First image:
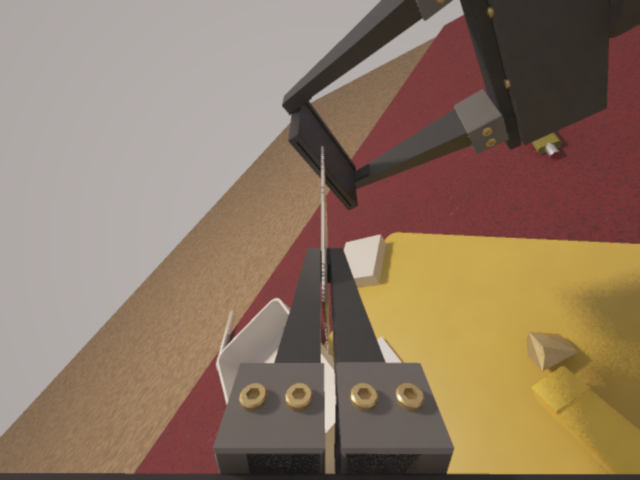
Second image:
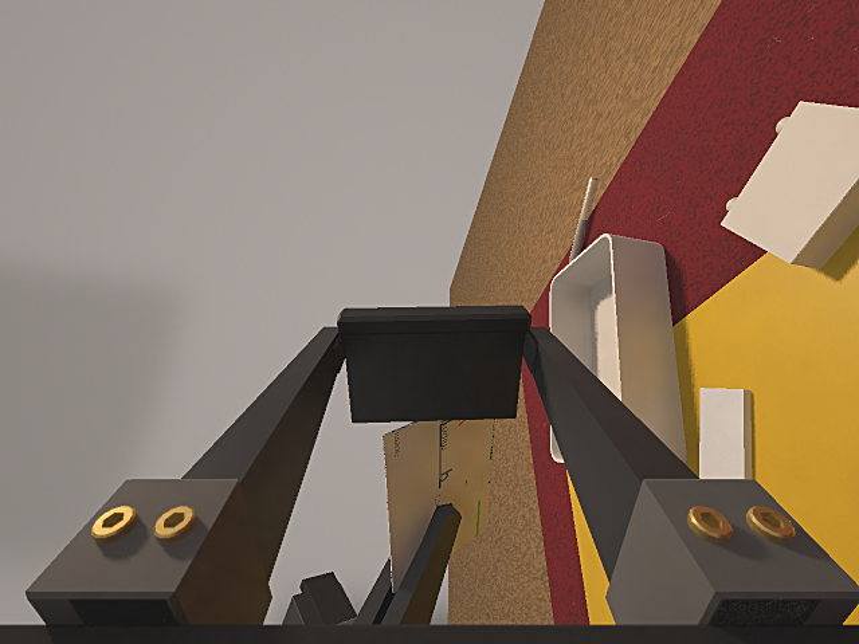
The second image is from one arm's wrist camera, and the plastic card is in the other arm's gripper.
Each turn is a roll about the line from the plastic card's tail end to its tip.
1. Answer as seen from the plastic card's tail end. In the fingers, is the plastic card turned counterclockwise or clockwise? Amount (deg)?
Counterclockwise, 3 degrees

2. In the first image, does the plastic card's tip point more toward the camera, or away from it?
Away

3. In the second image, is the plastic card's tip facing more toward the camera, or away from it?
Toward
